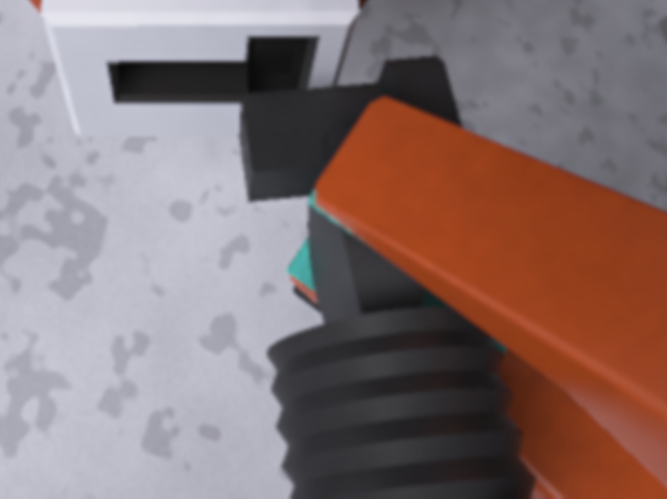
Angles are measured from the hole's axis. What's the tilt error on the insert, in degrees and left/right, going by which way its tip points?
5.5° left
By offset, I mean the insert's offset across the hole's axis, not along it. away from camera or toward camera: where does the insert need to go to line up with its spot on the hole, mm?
toward camera, 2 mm
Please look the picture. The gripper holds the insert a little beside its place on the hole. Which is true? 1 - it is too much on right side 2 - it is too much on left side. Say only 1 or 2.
1
